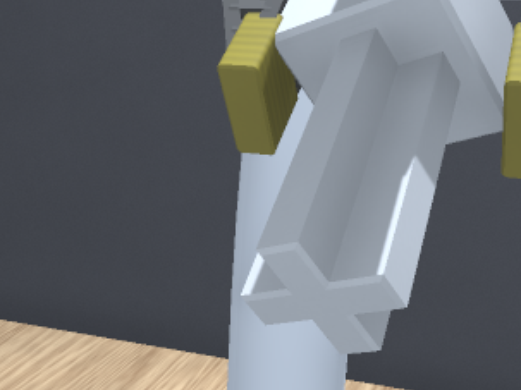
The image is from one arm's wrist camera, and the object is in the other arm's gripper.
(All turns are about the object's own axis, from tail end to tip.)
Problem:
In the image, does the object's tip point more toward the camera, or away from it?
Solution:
Toward

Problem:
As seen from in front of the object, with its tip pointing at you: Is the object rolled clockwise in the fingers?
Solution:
No

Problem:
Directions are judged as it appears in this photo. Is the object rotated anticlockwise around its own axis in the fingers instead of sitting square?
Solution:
Yes

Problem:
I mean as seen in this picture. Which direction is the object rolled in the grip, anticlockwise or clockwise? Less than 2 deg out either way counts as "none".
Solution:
Anticlockwise
